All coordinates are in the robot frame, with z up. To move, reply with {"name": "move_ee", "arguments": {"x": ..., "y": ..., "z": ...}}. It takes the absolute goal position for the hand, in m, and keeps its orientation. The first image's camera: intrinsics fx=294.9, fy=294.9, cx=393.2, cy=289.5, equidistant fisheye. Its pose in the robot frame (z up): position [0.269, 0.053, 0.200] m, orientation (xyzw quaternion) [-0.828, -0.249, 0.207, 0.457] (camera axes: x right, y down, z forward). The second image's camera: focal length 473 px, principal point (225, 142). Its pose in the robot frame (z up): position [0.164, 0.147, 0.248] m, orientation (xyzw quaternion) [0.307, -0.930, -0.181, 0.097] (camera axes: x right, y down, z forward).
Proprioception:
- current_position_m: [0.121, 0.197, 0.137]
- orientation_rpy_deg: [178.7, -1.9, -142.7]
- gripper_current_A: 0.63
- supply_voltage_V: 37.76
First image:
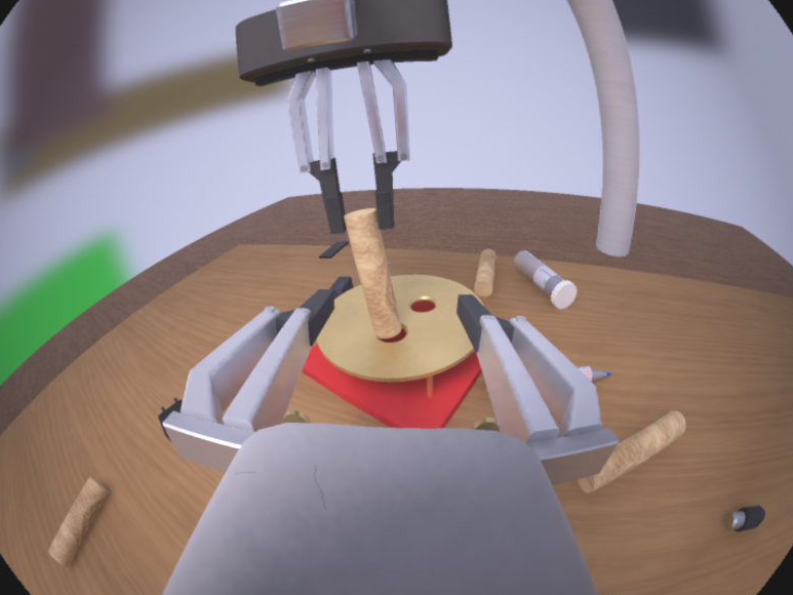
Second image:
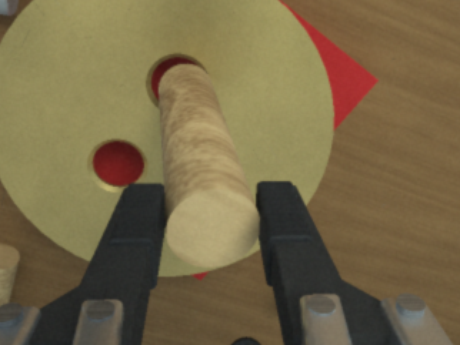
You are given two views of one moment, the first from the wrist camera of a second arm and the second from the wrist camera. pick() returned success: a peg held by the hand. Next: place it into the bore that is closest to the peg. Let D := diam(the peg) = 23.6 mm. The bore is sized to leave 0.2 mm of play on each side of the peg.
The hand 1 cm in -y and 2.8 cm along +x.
{"name": "move_ee", "arguments": {"x": 0.149, "y": 0.187, "z": 0.137}}
